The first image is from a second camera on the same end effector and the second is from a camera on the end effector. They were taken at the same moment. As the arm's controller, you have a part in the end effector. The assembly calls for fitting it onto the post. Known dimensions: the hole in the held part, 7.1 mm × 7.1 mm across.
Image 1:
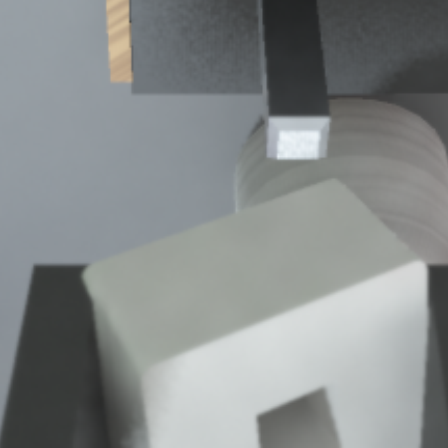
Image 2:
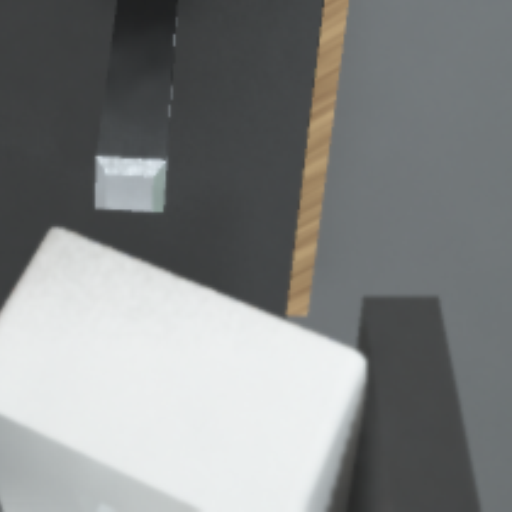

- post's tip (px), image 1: (298, 145)
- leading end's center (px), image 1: (228, 329)
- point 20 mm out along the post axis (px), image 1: (313, 320)
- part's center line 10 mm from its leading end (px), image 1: (279, 403)
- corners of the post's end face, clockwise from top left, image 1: (279, 131), (320, 131), (317, 158), (277, 158)
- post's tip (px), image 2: (129, 192)
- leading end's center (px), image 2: (211, 360)
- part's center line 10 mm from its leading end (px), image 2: (150, 484)
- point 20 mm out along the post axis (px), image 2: (111, 376)
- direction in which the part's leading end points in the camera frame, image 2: [0.44, -0.69, 0.58]
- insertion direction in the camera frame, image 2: [0.04, -0.52, 0.85]
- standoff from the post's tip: 19.6 mm
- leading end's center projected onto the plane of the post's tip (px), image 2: (215, 181)
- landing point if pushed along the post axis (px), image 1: (224, 158)
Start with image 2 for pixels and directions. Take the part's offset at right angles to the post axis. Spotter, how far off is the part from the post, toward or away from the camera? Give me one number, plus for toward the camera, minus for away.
+1.9 mm
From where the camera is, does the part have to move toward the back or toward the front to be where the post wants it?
back
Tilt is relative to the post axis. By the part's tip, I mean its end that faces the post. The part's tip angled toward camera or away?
toward
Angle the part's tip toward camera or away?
away
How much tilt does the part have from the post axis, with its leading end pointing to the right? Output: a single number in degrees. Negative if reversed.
23
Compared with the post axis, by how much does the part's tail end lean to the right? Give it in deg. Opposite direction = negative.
-23
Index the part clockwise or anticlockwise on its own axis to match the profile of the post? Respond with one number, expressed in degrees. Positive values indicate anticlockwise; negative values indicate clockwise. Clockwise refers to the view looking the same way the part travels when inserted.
-2
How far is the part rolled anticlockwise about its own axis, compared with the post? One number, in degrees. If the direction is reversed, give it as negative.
2
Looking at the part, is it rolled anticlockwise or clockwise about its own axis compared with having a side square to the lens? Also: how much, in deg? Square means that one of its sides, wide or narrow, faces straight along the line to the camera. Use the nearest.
anticlockwise, 14°
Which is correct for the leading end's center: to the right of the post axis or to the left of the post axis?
right
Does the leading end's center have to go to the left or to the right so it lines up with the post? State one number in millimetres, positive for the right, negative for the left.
-7.4
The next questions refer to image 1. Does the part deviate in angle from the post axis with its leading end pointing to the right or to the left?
left
